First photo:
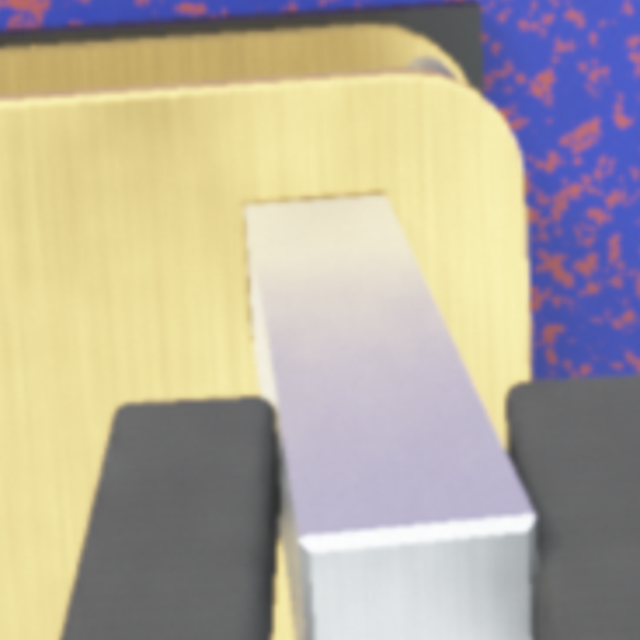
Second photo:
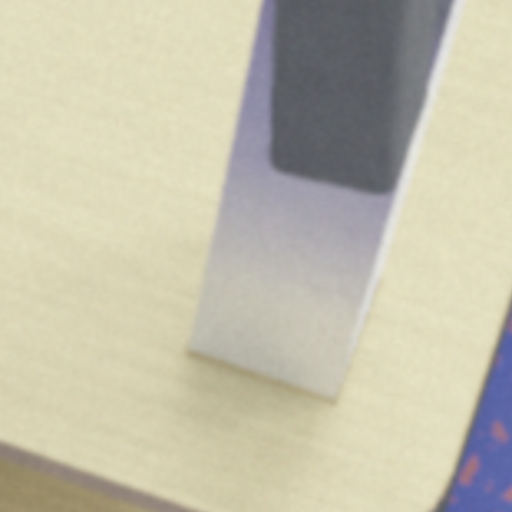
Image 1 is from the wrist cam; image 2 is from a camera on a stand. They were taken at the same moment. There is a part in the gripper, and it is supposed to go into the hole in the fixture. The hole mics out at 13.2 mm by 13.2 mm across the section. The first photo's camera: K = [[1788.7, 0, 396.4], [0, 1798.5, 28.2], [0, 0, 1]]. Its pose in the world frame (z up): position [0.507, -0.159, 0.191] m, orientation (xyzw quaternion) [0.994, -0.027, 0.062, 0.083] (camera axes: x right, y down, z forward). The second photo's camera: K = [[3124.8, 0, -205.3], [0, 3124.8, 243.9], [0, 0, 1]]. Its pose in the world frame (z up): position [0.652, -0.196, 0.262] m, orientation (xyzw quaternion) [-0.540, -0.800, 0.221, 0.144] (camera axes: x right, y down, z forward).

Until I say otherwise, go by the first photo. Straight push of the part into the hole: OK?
Yes. It's lined up and straight, so push it straight in.

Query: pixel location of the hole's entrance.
(318, 265)

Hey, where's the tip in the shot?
(318, 266)

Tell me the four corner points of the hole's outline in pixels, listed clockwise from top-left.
(242, 201), (386, 190), (393, 329), (250, 341)

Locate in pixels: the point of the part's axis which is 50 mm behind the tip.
(382, 494)

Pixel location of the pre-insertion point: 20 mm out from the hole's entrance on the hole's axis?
(339, 338)

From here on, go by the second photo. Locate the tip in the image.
(283, 314)

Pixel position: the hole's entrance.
(283, 315)

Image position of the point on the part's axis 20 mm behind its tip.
(316, 189)

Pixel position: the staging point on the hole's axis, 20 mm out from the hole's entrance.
(315, 190)

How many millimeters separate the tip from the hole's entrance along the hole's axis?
0 mm

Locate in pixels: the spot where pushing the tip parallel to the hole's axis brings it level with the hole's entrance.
(283, 315)

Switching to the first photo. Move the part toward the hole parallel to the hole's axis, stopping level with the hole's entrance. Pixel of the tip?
(318, 265)
